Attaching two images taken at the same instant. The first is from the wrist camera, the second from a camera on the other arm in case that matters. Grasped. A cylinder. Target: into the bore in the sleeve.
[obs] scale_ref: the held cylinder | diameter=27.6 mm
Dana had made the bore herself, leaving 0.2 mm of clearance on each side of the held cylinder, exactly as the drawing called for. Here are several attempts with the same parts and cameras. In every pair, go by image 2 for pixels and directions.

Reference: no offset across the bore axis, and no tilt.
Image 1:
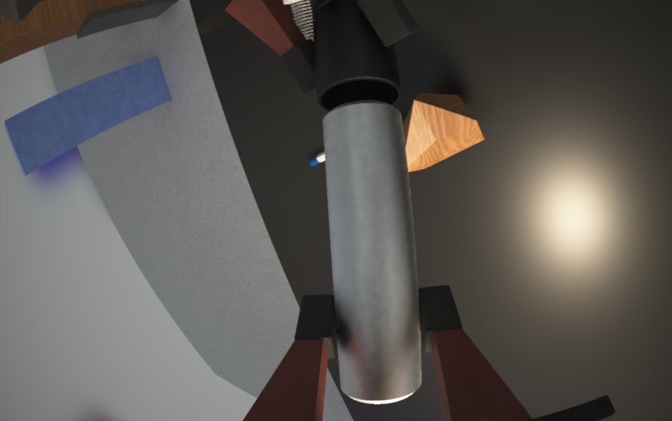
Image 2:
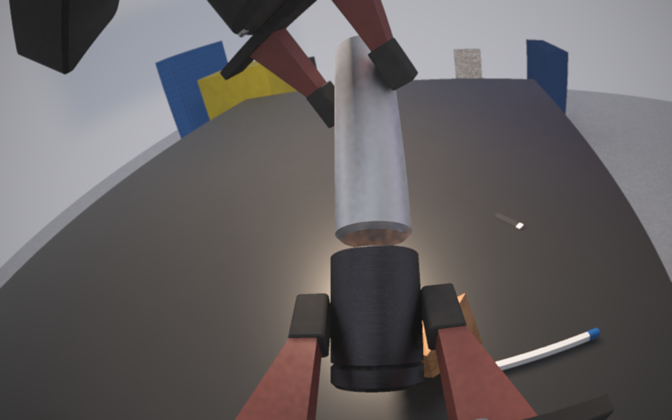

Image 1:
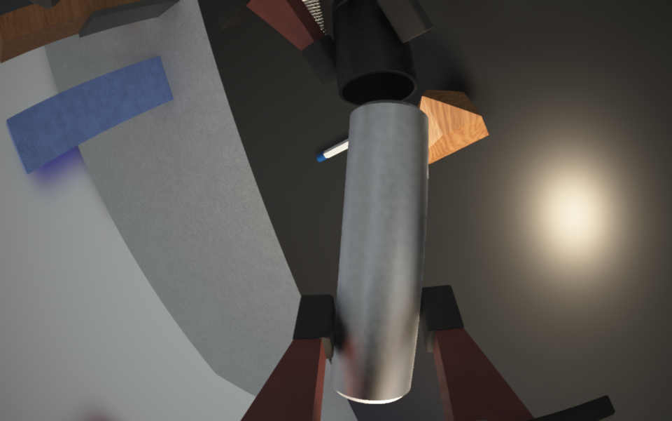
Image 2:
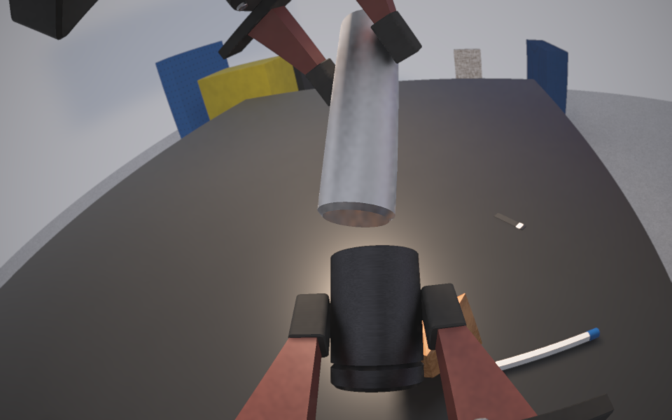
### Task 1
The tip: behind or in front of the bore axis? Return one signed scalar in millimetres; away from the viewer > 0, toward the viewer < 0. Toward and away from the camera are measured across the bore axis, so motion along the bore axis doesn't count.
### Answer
-3.4
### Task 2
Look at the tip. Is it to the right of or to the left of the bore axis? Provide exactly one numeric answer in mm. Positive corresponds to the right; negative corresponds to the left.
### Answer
-6.1
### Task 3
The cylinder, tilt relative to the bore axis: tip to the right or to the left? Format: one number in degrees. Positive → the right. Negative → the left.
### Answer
-6
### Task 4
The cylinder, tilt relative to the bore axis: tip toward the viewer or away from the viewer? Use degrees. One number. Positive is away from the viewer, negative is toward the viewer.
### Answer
5
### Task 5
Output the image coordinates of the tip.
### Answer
[355, 219]
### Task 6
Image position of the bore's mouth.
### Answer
[374, 256]
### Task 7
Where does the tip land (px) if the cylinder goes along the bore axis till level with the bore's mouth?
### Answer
[356, 255]
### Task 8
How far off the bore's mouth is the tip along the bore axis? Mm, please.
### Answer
12.9 mm

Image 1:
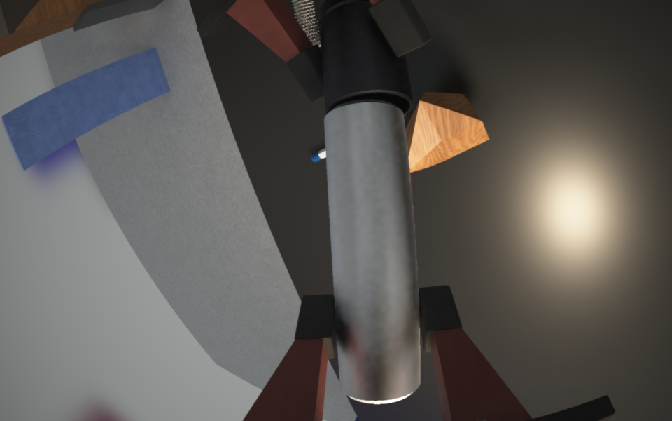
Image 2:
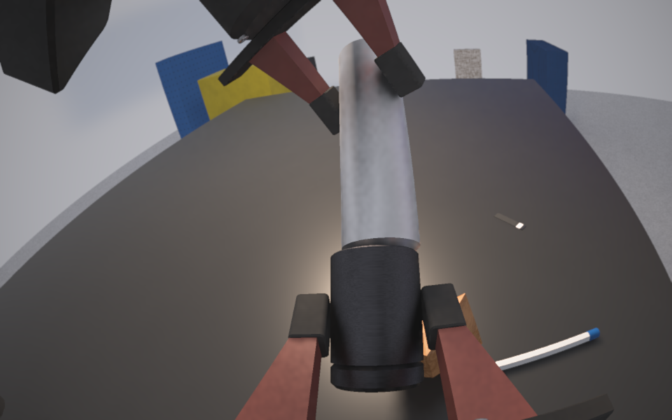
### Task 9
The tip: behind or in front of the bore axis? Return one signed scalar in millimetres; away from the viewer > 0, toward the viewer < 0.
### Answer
-0.8
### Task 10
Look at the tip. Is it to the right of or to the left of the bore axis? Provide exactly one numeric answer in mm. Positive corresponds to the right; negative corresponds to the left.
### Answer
2.4
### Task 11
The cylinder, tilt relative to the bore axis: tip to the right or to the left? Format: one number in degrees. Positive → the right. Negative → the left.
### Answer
0
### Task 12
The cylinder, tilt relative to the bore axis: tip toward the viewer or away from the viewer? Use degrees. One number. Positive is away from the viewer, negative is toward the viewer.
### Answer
1
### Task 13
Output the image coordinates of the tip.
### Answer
[381, 253]
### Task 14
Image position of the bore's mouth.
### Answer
[374, 256]
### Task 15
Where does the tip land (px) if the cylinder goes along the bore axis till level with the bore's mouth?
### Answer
[381, 255]
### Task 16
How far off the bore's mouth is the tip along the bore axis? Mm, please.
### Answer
0.7 mm
